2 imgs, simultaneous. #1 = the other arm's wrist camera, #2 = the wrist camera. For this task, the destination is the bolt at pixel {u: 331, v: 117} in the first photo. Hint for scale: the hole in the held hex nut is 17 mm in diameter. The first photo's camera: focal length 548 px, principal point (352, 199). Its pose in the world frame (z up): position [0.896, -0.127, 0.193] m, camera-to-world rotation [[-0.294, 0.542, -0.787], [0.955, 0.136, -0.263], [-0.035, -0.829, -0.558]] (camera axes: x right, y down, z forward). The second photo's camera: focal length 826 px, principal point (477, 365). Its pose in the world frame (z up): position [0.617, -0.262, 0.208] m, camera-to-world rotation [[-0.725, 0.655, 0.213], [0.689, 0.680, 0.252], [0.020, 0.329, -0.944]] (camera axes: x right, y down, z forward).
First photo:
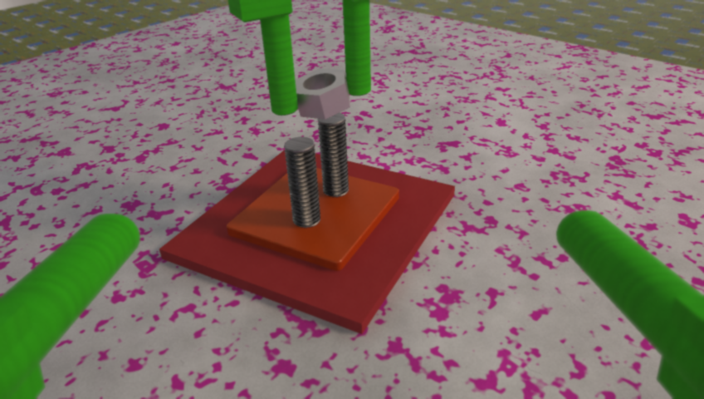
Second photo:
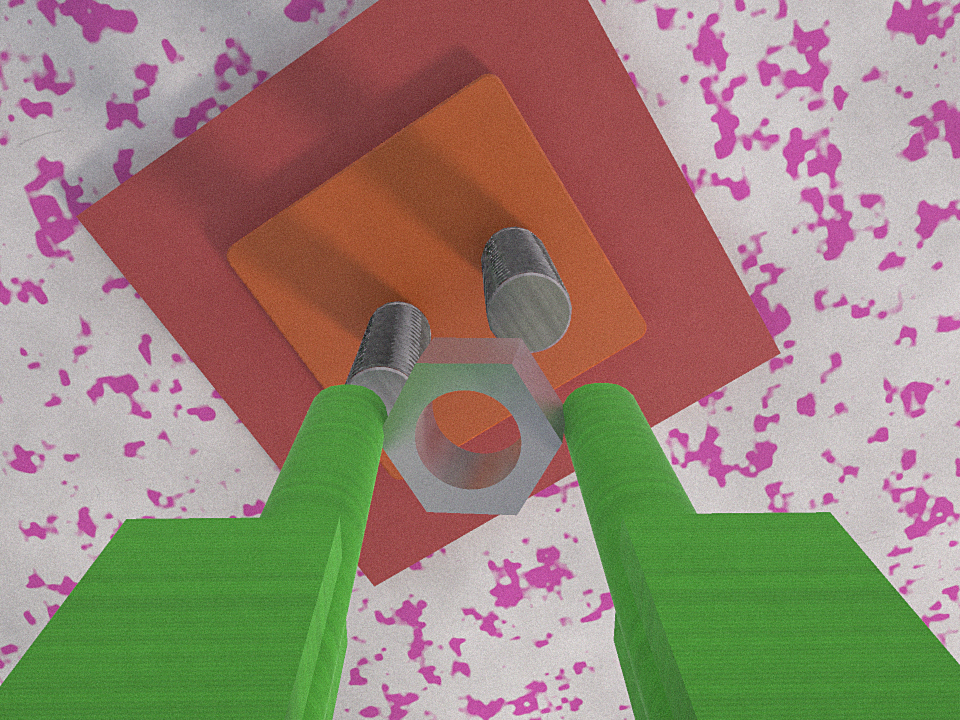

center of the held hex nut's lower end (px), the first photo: (325, 105)
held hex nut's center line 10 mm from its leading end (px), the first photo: (320, 87)
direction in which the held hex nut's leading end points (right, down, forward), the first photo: [0.19, 0.76, 0.62]
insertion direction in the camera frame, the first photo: [0.04, 0.83, 0.56]
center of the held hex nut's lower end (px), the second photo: (480, 408)
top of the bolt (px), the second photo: (530, 314)
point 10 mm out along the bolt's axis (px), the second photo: (534, 329)
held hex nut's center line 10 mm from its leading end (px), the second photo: (471, 431)
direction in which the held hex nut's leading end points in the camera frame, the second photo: [0.16, -0.32, 0.93]
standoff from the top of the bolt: 14 mm
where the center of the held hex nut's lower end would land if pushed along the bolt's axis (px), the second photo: (479, 379)
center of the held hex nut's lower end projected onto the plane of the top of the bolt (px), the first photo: (326, 130)
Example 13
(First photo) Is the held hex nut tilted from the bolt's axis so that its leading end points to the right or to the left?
right
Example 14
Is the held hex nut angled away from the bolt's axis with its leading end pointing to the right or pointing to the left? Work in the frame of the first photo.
right
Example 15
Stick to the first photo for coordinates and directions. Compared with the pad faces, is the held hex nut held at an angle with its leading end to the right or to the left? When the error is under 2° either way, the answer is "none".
right
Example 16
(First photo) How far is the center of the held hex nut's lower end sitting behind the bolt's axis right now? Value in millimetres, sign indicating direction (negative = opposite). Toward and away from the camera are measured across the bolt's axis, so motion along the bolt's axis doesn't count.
-16
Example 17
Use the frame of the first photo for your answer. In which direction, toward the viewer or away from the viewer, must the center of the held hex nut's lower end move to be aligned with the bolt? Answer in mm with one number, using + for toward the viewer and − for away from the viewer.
-16
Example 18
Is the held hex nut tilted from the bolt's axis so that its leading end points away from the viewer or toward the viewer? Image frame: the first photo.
away
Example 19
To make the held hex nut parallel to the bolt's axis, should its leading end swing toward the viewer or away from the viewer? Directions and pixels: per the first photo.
toward
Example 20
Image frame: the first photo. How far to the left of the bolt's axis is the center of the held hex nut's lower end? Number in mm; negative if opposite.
3
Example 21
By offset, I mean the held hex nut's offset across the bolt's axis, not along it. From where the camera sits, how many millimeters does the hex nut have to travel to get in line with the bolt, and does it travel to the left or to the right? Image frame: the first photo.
3 mm, to the right
